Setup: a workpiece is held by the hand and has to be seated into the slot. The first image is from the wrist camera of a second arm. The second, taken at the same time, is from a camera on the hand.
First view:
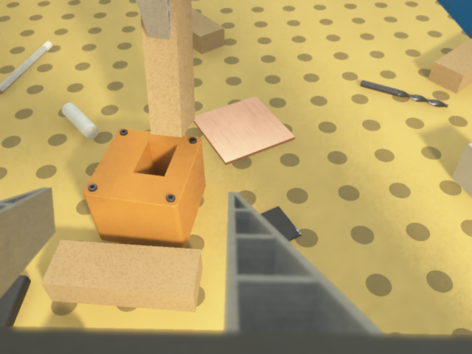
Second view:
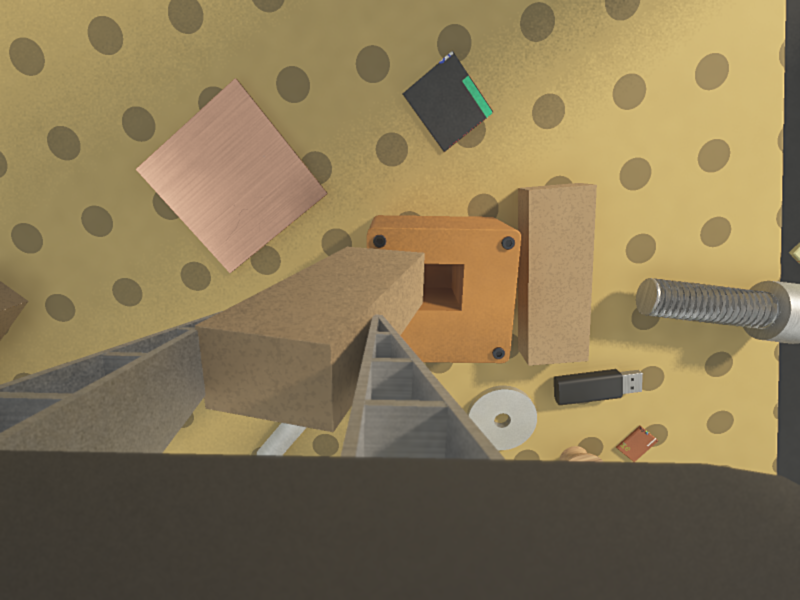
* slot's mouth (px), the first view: (156, 157)
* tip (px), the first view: (174, 126)
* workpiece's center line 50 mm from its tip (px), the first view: (169, 50)
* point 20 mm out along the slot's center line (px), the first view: (151, 134)
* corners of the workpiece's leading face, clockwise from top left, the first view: (167, 115), (195, 118), (181, 137), (151, 134)
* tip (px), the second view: (384, 274)
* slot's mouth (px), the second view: (426, 287)
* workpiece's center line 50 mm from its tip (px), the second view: (336, 316)
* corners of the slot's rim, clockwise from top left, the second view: (389, 263), (464, 264), (461, 310), (389, 310)
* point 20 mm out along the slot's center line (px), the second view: (429, 300)
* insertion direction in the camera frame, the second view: [-0.01, -0.29, 0.96]
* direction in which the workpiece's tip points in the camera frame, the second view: [0.26, -0.30, 0.92]
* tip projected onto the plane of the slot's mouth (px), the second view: (385, 267)
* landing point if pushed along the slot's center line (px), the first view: (176, 141)

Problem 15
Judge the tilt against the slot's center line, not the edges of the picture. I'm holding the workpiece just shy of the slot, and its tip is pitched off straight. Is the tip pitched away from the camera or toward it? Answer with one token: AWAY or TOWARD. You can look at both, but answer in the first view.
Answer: TOWARD

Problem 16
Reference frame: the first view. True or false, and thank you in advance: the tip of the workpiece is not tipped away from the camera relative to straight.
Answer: True

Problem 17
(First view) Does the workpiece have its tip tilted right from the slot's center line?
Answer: no

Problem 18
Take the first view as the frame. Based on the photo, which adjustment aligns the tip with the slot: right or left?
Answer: left

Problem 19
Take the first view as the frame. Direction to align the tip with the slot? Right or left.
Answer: left

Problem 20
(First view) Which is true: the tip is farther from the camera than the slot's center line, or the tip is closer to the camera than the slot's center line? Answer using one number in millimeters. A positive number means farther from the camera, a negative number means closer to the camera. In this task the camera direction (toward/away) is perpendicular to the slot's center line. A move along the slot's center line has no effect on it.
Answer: +13

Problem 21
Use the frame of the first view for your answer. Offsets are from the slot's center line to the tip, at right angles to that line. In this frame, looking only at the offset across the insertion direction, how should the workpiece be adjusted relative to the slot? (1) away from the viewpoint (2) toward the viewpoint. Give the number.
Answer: 2

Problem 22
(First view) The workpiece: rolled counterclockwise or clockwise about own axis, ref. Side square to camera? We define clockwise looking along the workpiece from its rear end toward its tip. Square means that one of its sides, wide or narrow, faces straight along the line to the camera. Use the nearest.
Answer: clockwise

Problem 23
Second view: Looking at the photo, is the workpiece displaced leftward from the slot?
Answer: Yes

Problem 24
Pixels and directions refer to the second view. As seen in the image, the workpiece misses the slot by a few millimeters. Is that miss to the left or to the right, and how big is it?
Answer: To the left, 17 mm
